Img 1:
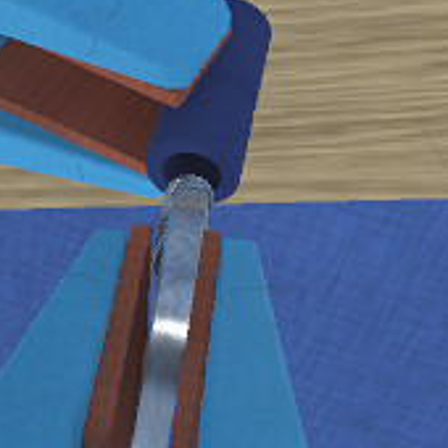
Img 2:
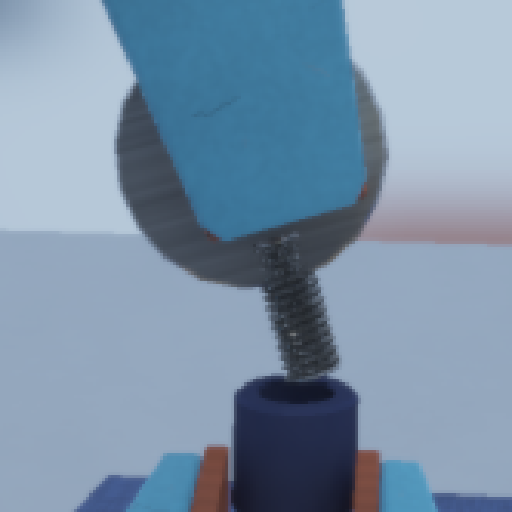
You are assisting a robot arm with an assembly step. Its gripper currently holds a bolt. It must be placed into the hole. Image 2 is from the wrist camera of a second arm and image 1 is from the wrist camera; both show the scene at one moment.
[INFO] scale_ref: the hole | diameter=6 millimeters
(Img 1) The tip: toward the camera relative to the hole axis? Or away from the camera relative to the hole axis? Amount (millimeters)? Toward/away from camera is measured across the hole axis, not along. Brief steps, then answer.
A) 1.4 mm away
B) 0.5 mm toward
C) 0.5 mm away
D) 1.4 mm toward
Img 1: tip at (189, 194), hole at (191, 174)
Img 2: tip at (314, 373), hole at (296, 390)
Let g be the gap along the axis, d the offset away from img 1's camera, and s the offset to the right in img 1
s ≈ 0.3 mm
In img 1 it looks 1.9 mm out along the axis: 0.76 g + 0.65 d = 1.9
In img 2 it looks 1.4 mm across the axis (right is positive): 0.99 d + 0.12 s = 1.4
Solving: g = 1.3 mm, d = 1.4 mm
=> A

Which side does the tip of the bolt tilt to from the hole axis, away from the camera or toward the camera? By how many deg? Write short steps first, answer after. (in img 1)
If it were straight, the bolt would be seen about 51° from end-on
It's seen about 33° from end-on
Its back end leans 51 - 33 = 18° toward the camera, so its tip points away from the camera
=> away, 18°

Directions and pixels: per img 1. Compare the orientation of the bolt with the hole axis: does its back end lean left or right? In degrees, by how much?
right, 3°
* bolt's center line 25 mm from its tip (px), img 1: (160, 368)
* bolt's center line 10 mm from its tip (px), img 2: (280, 252)
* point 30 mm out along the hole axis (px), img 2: (306, 15)
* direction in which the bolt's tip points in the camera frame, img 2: [0.27, 0.96, -0.03]
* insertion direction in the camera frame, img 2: [-0.03, 1.00, 0.04]
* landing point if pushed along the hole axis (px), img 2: (314, 390)
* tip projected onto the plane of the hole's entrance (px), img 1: (192, 183)
